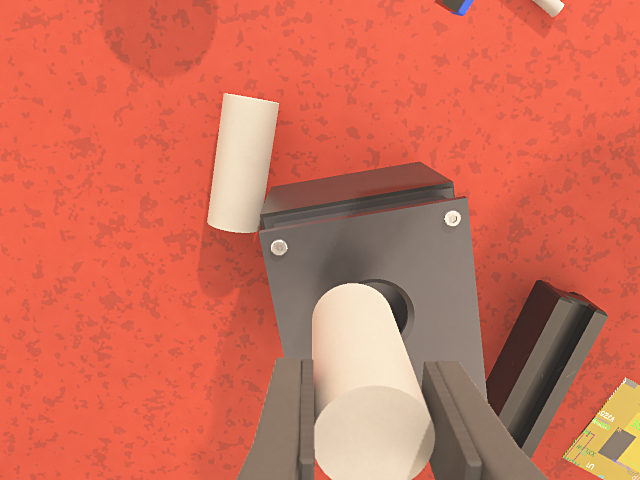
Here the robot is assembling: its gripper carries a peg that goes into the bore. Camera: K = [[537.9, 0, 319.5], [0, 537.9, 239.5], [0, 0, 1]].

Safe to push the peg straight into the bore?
No. Shift the peg 7 mm right and 10 mm away from the camera. Then slide it straight in.

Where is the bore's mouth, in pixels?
(373, 317)

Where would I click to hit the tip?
(352, 321)

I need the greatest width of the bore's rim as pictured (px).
71 px

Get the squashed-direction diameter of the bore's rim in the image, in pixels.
65 px

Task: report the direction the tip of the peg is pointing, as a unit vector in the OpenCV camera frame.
[-0.01, -0.26, 0.97]

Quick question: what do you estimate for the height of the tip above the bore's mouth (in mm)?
20 mm

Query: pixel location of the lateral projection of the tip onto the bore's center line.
(381, 346)

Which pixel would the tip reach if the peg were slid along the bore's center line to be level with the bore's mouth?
(347, 295)
